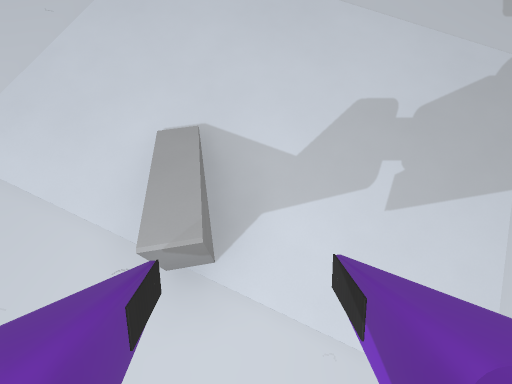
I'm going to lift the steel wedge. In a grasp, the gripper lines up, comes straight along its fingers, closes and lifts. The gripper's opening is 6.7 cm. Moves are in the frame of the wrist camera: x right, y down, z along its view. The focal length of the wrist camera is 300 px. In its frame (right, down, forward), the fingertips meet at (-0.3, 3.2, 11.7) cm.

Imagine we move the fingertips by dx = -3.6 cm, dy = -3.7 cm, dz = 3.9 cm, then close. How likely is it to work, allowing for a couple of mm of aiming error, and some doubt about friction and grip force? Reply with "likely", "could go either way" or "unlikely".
likely

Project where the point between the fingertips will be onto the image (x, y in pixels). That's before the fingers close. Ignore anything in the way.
(180, 181)

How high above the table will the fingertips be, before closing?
1.7 cm
